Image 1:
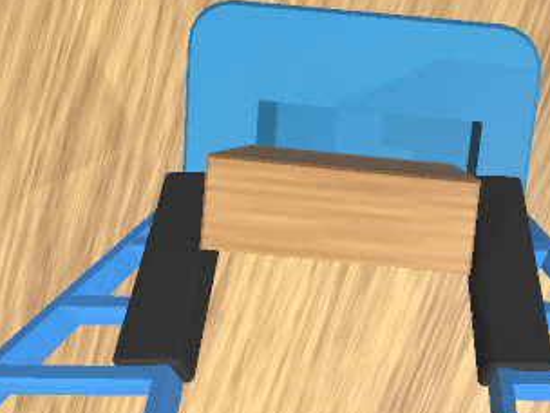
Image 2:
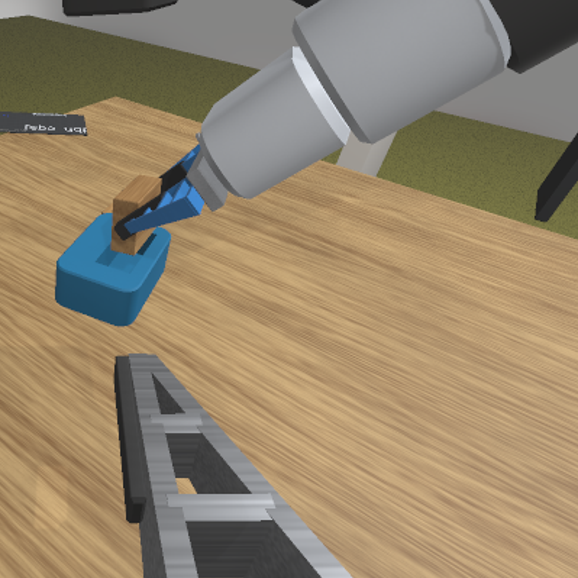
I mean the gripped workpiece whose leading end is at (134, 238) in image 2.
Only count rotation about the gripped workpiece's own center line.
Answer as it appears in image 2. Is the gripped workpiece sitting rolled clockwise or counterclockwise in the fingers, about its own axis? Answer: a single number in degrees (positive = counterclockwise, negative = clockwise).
-4.8
